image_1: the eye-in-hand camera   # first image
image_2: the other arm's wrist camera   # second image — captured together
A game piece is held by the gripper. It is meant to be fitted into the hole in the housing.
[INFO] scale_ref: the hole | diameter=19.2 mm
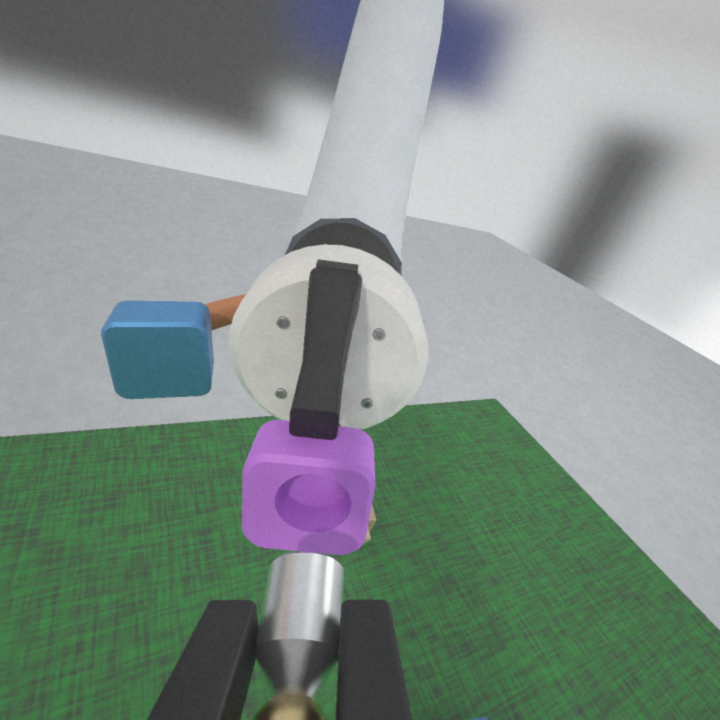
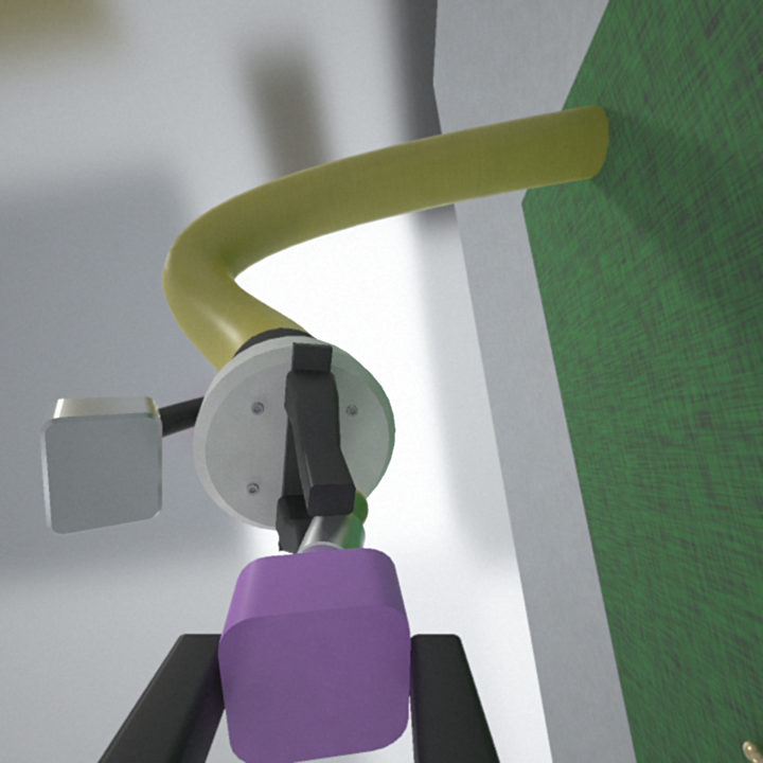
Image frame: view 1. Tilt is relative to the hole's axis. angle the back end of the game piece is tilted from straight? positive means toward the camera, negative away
-13°
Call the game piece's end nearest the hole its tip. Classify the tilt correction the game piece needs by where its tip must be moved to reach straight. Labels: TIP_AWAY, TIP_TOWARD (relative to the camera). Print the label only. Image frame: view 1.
TIP_AWAY
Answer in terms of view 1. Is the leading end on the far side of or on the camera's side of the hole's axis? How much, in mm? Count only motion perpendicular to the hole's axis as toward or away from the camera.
Far side, 3 mm
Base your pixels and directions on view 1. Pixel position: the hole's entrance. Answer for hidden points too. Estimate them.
(313, 504)
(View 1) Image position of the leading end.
(307, 568)
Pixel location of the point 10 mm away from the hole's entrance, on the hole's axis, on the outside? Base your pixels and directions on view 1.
(308, 536)
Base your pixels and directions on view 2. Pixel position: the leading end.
(324, 571)
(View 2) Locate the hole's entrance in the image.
(308, 622)
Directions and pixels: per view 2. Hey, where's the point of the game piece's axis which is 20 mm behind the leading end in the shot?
(340, 525)
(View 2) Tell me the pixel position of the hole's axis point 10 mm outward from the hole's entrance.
(309, 587)
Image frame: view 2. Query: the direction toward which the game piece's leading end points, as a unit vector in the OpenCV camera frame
[-0.10, 0.24, -0.97]
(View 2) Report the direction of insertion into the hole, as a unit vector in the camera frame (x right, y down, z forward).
[0.13, 0.26, -0.96]
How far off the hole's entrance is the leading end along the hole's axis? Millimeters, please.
15 mm
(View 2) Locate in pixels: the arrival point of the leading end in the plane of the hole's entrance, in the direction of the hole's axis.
(324, 623)
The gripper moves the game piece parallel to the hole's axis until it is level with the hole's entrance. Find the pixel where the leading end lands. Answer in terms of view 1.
(314, 514)
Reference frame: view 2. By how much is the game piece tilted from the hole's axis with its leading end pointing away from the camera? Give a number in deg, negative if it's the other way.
-1
